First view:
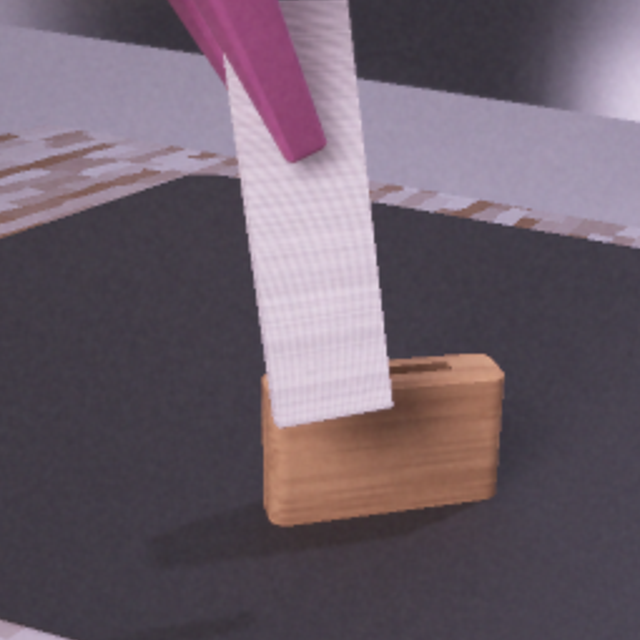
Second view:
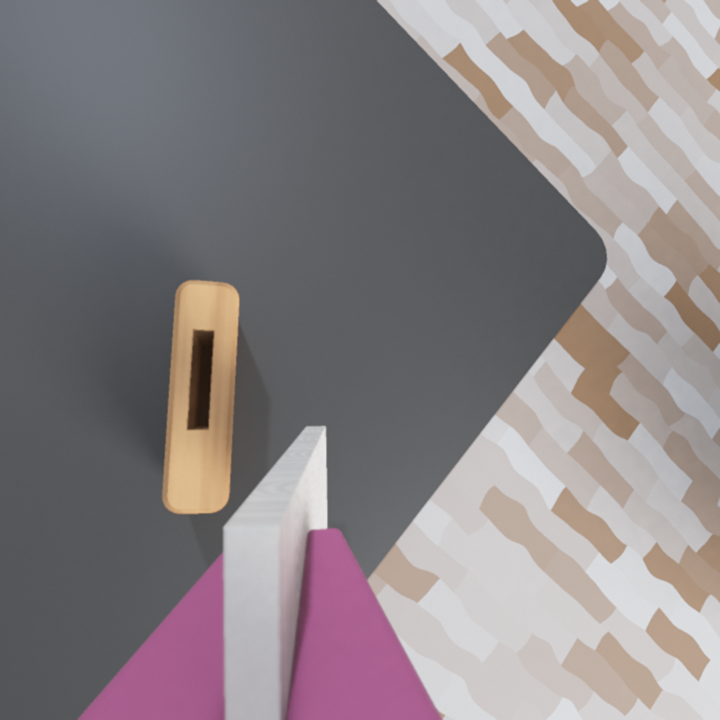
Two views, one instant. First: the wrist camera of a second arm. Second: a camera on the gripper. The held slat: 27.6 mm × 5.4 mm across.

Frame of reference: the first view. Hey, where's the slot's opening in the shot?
(400, 369)
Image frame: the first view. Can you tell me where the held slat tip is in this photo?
(334, 415)
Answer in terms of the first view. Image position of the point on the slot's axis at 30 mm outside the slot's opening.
(404, 264)
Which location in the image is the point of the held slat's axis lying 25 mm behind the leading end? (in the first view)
(321, 313)
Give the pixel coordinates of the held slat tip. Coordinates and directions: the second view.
(316, 475)
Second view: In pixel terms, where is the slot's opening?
(200, 379)
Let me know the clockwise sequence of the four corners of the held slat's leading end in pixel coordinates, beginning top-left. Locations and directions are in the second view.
(306, 426), (325, 426), (327, 525), (308, 525)
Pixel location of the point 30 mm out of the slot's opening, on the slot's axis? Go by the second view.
(193, 371)
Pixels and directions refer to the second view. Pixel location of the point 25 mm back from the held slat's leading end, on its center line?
(309, 497)
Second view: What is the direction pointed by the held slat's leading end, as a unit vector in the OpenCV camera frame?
[-0.02, 0.04, 1.00]
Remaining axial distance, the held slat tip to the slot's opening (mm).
4.1 mm
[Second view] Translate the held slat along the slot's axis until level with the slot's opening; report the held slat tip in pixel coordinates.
(314, 473)
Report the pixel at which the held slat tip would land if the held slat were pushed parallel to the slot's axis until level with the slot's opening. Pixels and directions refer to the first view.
(333, 431)
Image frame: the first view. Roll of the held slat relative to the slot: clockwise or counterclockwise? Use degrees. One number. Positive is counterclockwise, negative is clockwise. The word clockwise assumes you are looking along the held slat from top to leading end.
+3
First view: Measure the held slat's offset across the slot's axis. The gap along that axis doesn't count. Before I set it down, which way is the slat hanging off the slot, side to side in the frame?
Left
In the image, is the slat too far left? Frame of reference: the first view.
Yes
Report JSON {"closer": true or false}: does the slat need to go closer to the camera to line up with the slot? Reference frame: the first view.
{"closer": false}
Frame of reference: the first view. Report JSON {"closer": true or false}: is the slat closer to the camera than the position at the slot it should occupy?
{"closer": true}
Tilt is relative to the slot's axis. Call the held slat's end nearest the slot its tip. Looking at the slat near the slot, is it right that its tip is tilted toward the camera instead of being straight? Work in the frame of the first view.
Yes
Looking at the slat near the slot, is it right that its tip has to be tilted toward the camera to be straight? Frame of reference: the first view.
No
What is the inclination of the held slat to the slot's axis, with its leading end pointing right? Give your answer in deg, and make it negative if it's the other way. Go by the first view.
+8
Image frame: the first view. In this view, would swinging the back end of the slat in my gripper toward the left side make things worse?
Yes
